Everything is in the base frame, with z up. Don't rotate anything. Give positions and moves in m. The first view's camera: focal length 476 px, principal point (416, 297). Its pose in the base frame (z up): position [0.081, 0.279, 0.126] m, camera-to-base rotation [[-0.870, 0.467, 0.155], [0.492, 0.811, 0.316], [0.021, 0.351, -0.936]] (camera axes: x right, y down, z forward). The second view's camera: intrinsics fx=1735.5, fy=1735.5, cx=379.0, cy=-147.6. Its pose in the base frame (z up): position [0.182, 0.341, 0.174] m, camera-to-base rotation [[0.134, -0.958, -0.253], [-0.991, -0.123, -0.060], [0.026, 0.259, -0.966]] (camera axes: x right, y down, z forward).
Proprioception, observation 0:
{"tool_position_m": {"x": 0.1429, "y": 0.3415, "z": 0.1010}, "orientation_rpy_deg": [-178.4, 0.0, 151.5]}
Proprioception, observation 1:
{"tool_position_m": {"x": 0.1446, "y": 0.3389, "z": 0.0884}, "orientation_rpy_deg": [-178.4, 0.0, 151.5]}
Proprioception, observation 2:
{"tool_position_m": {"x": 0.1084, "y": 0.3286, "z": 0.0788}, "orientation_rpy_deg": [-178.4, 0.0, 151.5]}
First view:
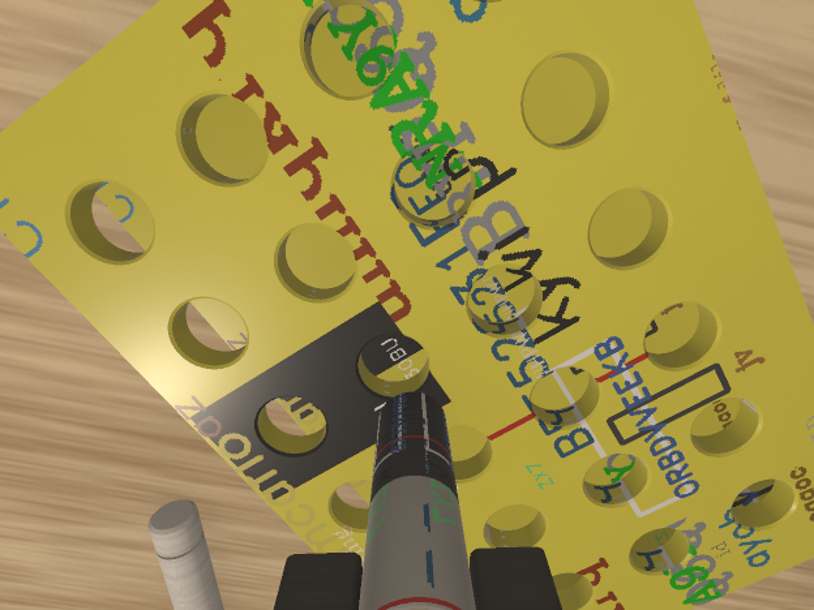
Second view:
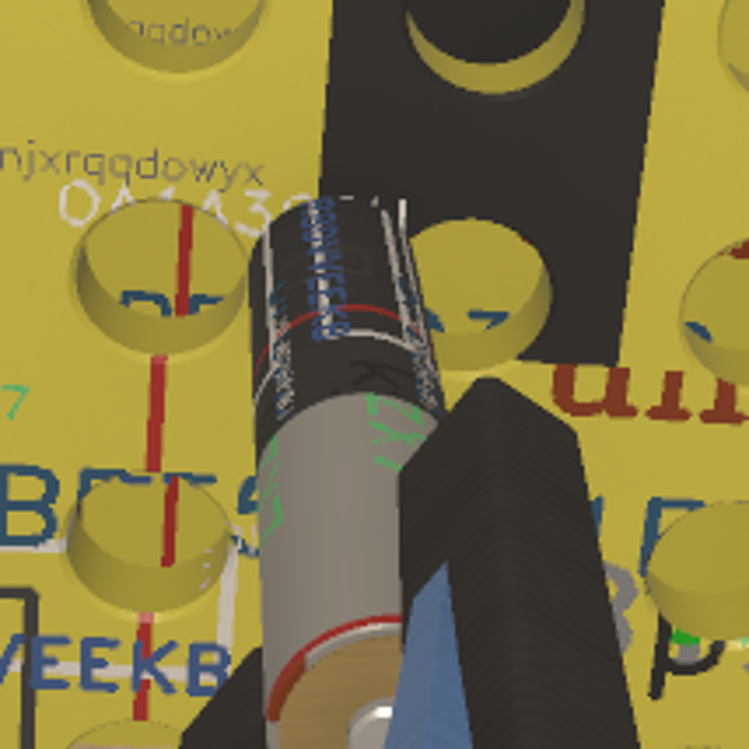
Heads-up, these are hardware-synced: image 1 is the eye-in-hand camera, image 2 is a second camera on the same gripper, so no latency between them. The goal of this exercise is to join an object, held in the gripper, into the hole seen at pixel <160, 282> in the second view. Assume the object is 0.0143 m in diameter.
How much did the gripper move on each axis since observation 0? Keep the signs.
{"x": -0.0345, "y": -0.0129, "z": -0.0222}
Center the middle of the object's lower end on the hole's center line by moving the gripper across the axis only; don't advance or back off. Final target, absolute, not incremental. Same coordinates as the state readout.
{"x": 0.1043, "y": 0.3430, "z": 0.0788}
